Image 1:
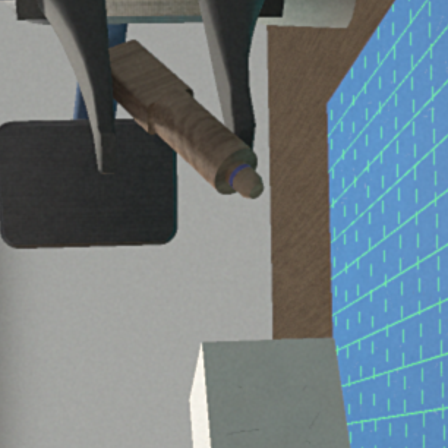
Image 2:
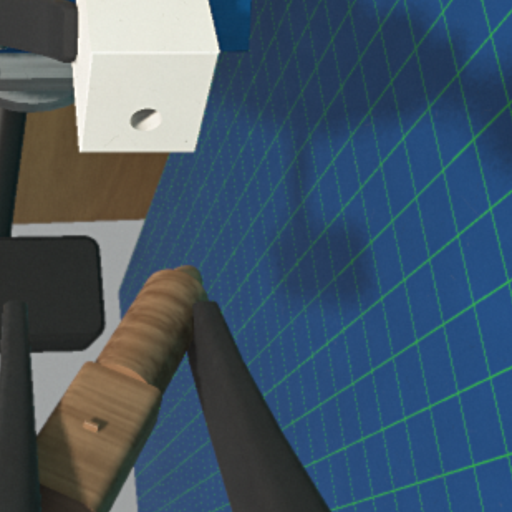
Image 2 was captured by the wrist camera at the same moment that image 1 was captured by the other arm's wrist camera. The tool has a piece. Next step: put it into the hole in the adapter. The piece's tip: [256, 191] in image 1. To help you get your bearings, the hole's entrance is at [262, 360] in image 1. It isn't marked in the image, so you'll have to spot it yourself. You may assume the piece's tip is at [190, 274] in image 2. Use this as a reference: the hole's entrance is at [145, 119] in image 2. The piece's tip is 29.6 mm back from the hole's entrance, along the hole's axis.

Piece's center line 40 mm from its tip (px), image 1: [126, 70]
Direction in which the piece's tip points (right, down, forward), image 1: [0.53, 0.66, -0.53]
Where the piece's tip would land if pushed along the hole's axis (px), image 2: [163, 111]
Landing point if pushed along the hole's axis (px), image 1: [277, 365]
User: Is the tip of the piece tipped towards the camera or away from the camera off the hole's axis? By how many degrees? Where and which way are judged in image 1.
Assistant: Towards, 11°
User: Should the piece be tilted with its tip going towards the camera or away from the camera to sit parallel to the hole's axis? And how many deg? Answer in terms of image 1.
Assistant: Away, 11°
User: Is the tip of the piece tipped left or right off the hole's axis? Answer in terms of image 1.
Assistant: Right
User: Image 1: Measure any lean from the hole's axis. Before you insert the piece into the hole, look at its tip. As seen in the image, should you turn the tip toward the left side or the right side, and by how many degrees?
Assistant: The left side, 31 degrees
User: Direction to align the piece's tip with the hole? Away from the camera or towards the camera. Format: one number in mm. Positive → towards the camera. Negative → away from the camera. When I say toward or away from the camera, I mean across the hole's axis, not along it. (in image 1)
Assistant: 2.3
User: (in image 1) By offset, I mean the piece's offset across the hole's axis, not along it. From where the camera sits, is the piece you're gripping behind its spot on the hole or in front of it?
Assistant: Behind
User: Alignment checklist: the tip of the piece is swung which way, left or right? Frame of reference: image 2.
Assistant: right
